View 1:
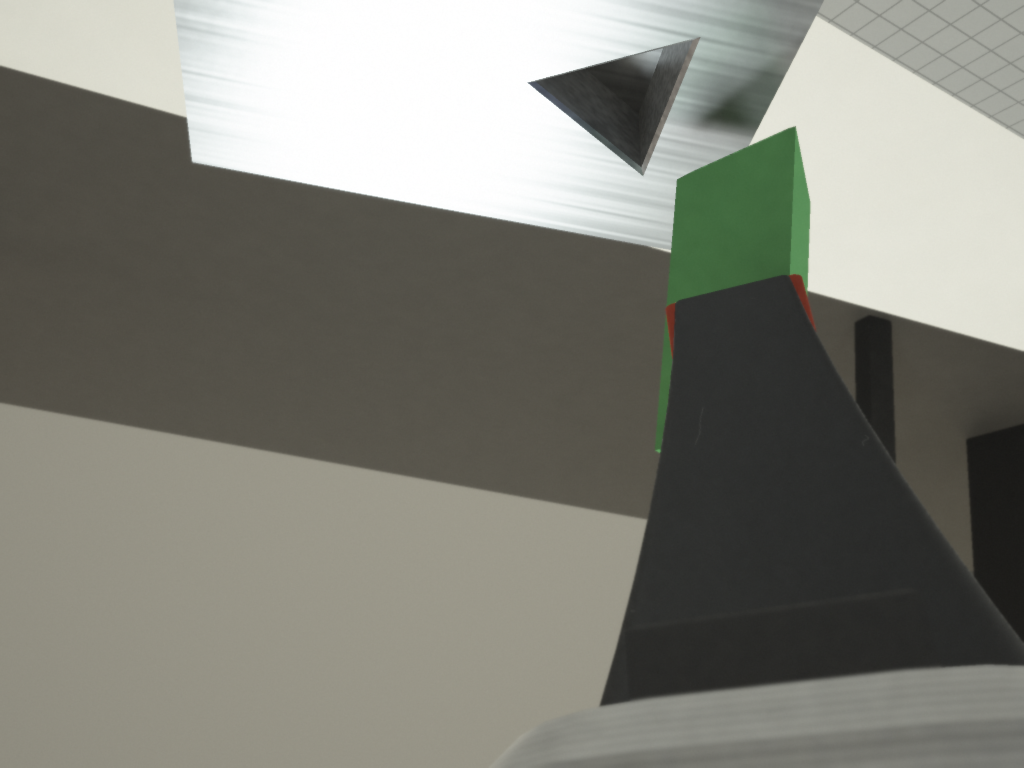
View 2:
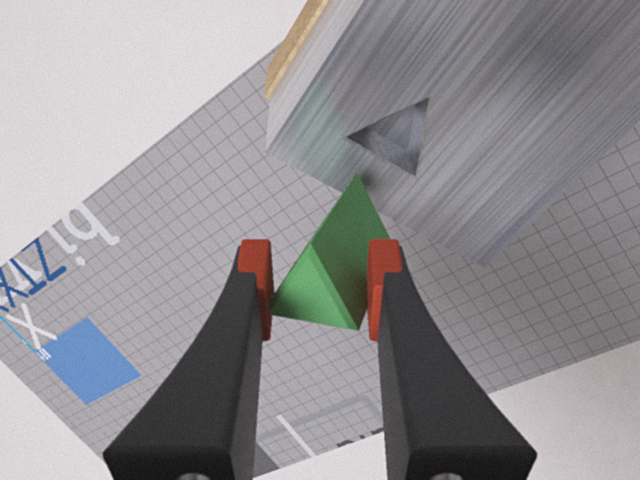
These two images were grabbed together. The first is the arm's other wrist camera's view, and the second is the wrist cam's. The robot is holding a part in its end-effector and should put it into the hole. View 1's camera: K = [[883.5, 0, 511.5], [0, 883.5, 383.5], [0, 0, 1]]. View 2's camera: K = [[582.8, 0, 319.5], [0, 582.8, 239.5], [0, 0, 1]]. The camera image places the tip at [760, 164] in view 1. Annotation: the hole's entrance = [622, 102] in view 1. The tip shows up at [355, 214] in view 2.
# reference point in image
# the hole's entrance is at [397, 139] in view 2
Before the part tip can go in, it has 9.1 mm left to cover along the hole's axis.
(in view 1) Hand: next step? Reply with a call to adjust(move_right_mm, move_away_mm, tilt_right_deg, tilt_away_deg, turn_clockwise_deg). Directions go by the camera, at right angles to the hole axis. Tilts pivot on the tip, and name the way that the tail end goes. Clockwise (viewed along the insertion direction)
adjust(-19.7, -9.1, 9, -19, 32)
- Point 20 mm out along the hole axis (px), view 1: [626, 187]
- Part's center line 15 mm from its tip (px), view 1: [755, 253]
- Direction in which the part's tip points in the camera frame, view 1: [0.12, -0.95, 0.28]
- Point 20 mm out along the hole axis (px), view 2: [407, 178]
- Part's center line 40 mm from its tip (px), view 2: [316, 284]
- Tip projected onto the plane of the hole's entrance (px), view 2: [353, 196]
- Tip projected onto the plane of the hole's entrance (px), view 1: [753, 127]
